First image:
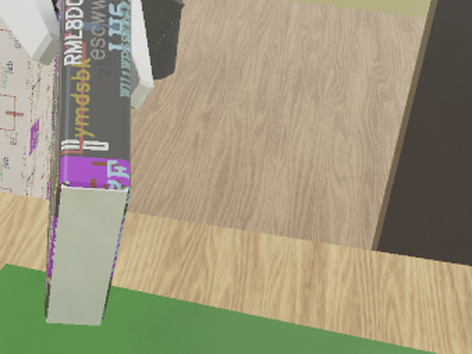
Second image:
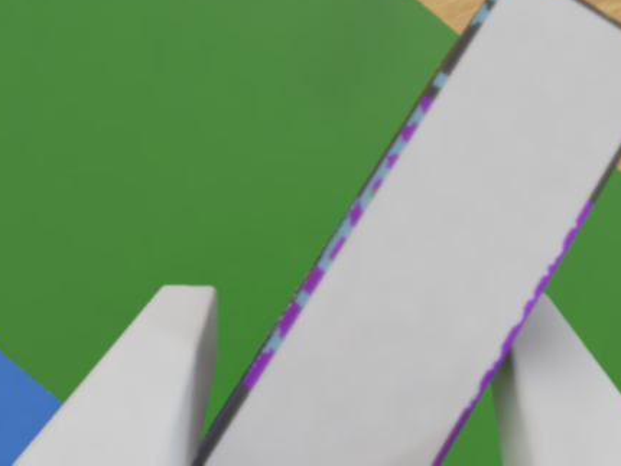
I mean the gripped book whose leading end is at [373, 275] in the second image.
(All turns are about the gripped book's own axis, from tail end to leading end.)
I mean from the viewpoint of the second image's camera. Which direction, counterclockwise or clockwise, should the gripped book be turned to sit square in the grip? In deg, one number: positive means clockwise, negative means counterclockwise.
-31.3
